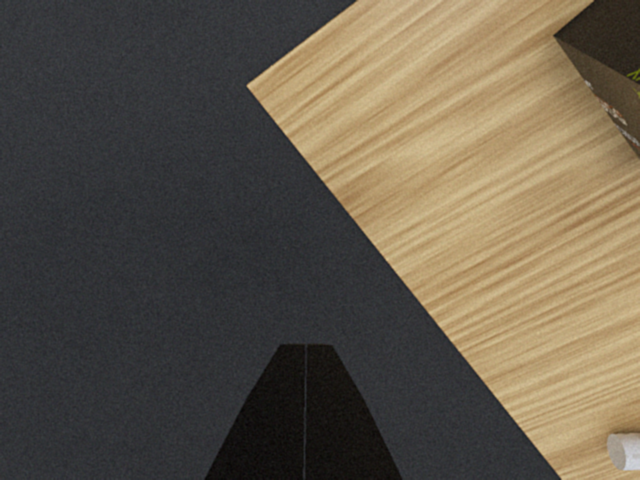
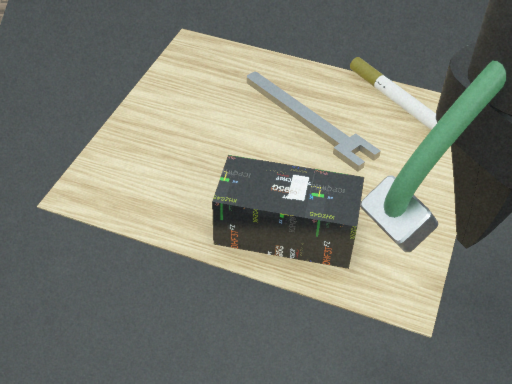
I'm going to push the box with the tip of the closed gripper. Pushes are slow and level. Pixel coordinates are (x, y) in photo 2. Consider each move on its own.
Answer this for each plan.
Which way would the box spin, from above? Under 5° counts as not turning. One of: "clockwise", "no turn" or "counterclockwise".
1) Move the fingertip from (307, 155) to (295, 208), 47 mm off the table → clockwise
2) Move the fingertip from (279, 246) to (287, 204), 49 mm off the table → no turn
